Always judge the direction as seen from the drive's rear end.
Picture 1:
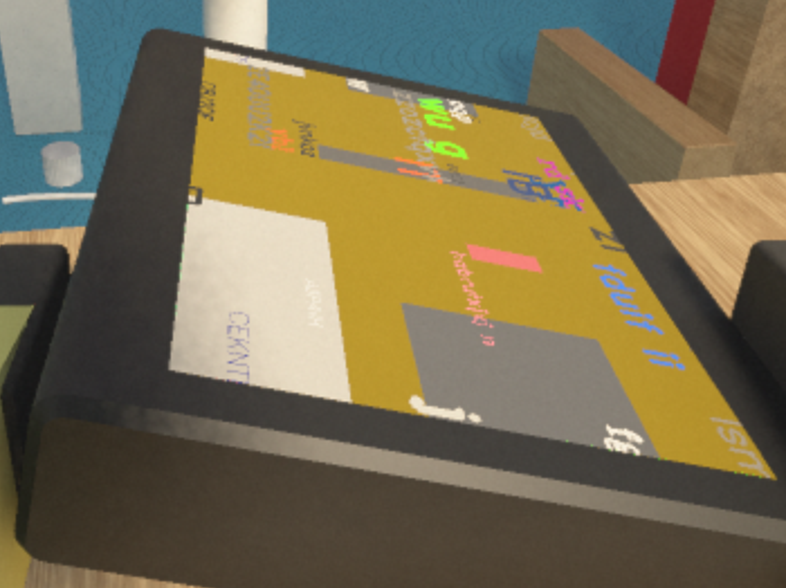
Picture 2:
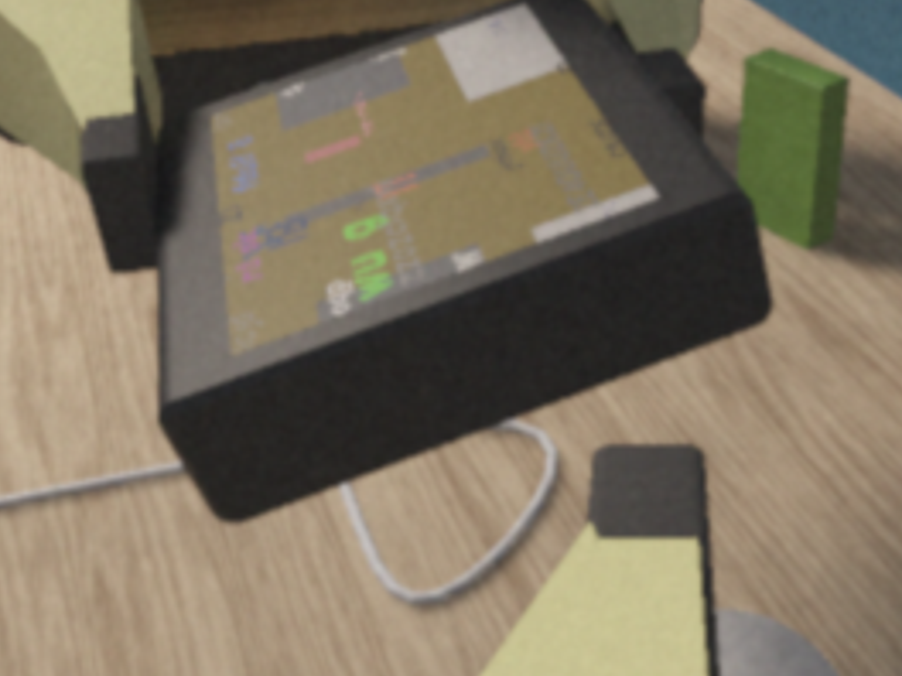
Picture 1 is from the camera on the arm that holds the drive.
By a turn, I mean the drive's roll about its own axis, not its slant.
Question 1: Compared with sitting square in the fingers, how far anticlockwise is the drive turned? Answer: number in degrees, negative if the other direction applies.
-13.6

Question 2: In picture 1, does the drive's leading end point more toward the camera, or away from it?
away
